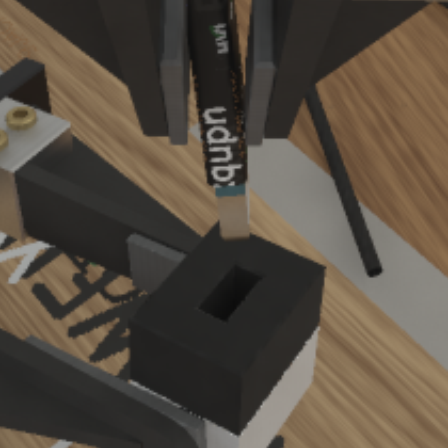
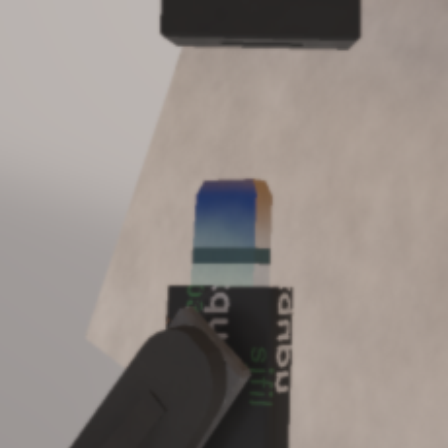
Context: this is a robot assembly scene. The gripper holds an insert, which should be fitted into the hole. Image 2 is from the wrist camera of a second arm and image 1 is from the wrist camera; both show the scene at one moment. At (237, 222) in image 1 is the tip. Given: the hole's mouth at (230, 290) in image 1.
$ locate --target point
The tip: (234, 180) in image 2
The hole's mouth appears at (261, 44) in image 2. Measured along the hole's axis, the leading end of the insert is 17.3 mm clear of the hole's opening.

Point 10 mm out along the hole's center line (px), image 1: (232, 241)
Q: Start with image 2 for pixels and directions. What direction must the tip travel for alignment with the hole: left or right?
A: Right
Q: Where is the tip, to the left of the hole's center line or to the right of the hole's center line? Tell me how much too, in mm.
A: Left, 2.9 mm
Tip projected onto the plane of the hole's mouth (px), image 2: (239, 44)
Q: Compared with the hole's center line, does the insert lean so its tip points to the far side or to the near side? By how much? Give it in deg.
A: Far side, 8.5°
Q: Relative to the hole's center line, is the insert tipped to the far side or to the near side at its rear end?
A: Near side
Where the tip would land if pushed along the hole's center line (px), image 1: (232, 310)
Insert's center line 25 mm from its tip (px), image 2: (224, 395)
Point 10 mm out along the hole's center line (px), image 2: (259, 122)
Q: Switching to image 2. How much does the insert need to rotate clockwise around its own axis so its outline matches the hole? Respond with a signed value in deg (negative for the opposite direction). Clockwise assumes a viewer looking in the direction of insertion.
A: 31.3
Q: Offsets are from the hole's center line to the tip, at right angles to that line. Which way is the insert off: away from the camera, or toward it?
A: away
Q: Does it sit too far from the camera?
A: Yes.
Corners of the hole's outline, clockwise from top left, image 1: (234, 262), (262, 275), (225, 319), (197, 306)
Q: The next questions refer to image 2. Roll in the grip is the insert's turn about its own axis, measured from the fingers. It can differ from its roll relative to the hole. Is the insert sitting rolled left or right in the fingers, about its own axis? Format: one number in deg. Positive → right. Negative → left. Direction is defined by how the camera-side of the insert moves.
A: 0.2
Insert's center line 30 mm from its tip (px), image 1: (213, 27)
